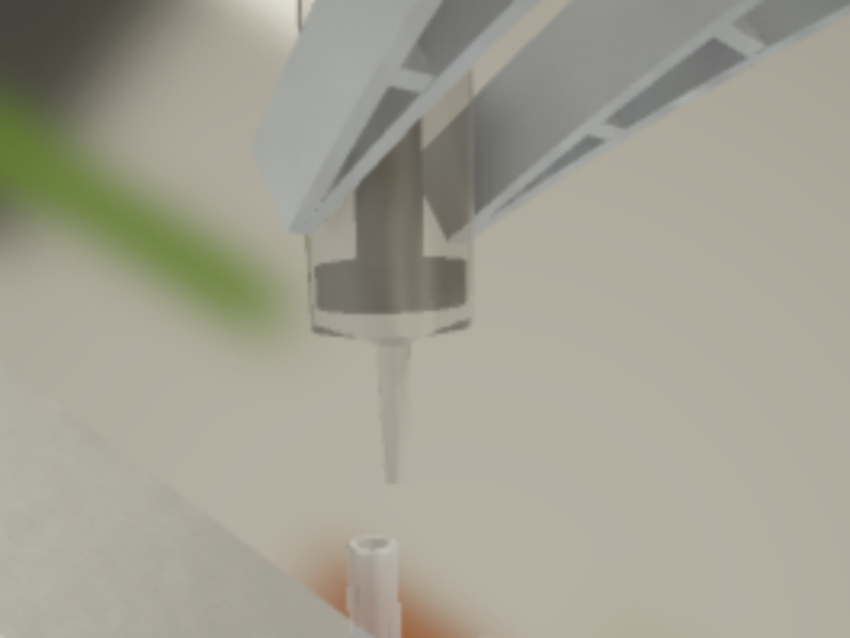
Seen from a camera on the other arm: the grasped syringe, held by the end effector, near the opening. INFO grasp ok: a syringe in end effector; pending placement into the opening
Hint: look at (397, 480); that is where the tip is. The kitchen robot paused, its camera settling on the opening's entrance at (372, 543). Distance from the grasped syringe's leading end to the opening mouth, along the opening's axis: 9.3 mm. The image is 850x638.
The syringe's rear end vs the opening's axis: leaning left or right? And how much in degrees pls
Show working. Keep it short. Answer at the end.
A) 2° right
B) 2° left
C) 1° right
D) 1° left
Tip at (397, 480)
30 mm back along its center line: (390, 286)
If it were straight, that would be at (398, 285)
The difference has a component of 7.4 px left
At about 6.94 px/mm, that's 7.4 / 6.94 = 1.1 mm
Its rear end leans asin(1.1 / 30) = 2° that way, so its tip points right
Answer: B
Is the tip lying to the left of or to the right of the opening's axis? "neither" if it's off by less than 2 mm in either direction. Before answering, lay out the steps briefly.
Tip at (397, 480), opening at (372, 543)
Gap along the axis ≈ 9.3 mm
Pushed straight in, it lands at (397, 537)
Its miss has a component of 24.5 px right
Scale that way ≈ 6.41 px/mm
Offset = 24.5 / 6.41 = 3.8 mm
Answer: right
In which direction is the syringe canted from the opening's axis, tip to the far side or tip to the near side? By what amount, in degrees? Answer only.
far side, 4°
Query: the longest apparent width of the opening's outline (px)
35 px
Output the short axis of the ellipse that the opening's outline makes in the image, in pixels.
11 px
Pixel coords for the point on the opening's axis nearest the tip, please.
(371, 485)
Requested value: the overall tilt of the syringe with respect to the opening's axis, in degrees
4°
